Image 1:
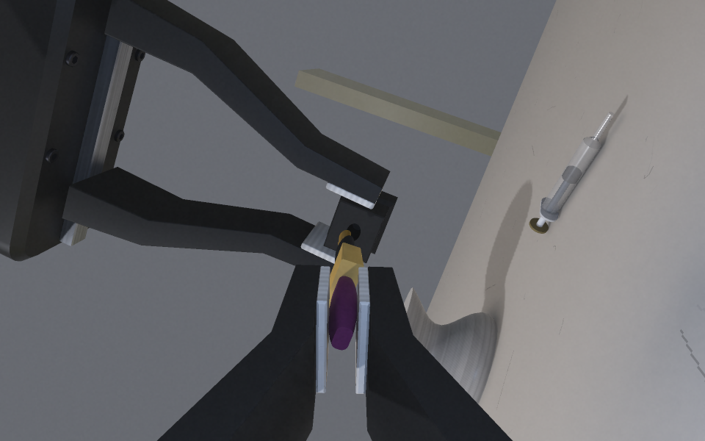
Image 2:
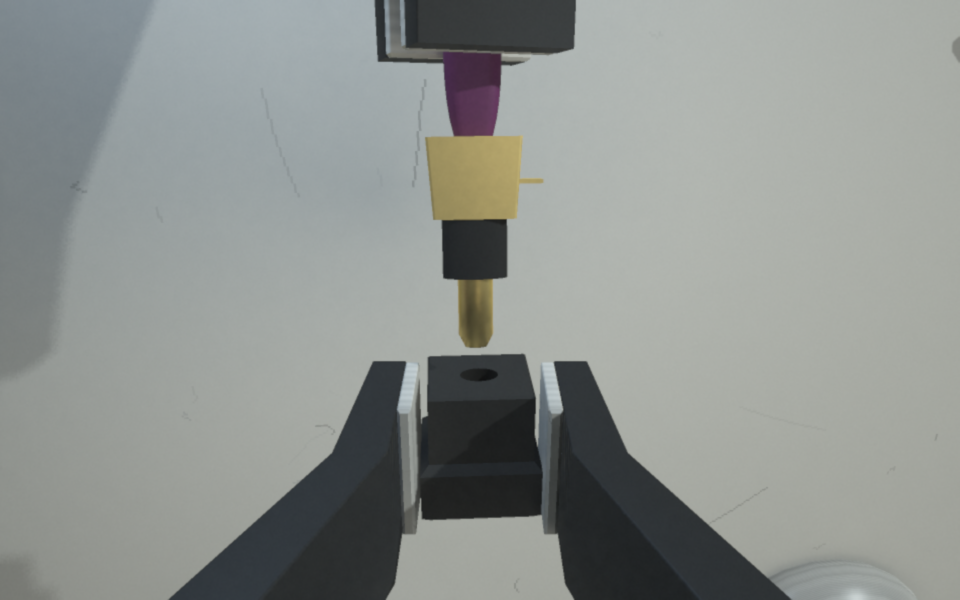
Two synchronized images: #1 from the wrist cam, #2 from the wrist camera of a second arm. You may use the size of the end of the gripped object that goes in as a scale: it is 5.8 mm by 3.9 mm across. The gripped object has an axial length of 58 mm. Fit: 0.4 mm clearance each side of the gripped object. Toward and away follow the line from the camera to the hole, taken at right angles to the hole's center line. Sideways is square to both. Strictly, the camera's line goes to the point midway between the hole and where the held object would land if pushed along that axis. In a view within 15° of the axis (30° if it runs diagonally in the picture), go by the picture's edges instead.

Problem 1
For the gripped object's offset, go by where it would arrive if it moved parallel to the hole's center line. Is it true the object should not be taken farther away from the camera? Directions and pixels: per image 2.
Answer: No
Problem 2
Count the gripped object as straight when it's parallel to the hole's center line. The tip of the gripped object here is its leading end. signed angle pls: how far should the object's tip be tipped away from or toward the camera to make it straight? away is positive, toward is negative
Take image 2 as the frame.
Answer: +11°
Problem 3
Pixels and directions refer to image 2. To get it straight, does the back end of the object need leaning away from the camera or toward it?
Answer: Toward the camera
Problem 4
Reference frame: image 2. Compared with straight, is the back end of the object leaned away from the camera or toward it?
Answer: Away from the camera
